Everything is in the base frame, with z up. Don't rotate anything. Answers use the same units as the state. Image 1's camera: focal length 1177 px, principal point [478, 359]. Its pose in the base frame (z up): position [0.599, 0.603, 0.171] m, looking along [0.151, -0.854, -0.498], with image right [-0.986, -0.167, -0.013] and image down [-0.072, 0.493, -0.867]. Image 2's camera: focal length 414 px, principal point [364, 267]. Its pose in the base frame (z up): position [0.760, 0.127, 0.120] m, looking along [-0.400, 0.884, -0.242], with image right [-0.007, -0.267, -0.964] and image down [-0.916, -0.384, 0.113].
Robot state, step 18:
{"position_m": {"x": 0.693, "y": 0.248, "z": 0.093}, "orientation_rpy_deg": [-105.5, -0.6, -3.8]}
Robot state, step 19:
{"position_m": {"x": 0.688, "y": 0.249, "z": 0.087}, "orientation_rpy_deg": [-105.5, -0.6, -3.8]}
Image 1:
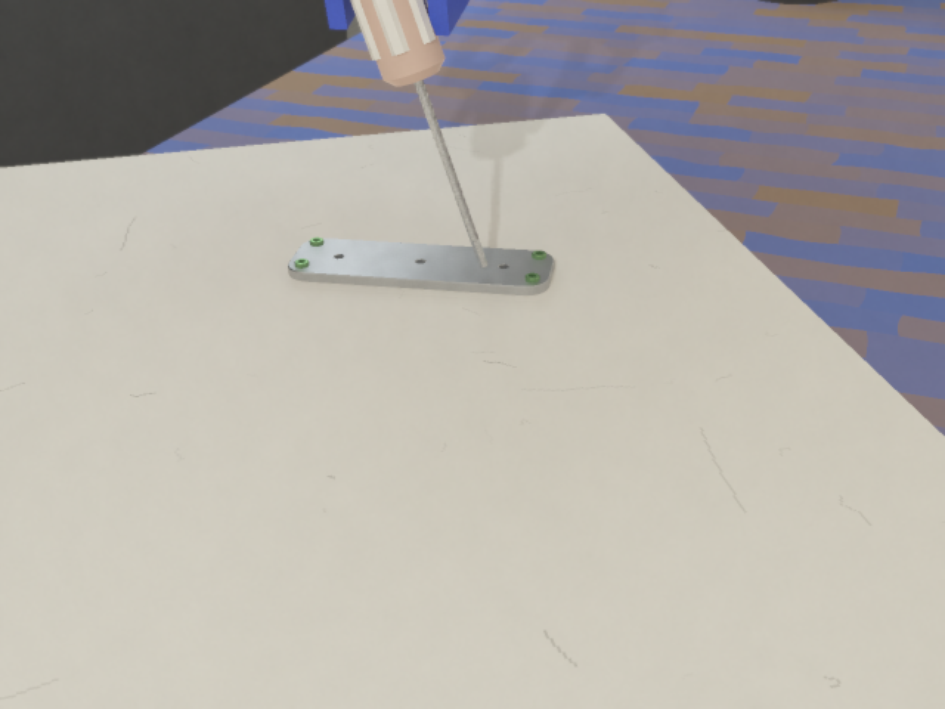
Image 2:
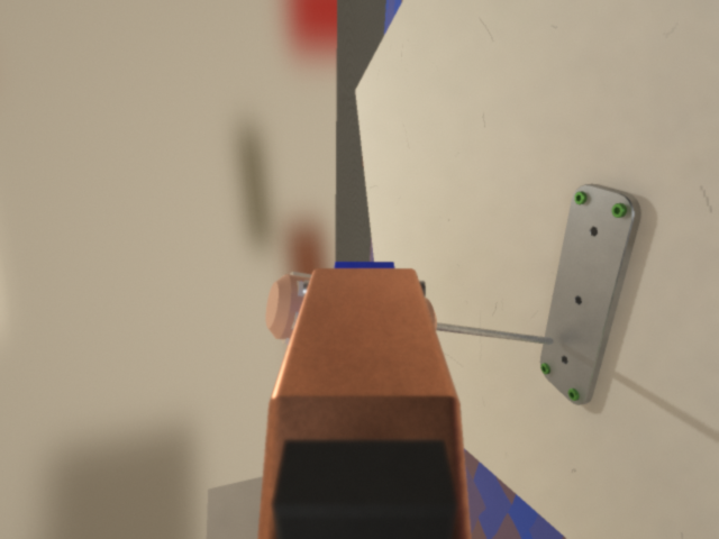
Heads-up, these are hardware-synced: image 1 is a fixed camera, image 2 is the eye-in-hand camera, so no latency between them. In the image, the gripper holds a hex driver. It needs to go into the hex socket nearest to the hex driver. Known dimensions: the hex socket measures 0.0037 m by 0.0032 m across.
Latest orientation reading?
[-105.5, -0.6, -3.8]
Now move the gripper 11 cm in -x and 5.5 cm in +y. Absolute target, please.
{"x": 0.578, "y": 0.304, "z": 0.087}
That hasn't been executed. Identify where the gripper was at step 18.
{"x": 0.693, "y": 0.248, "z": 0.093}
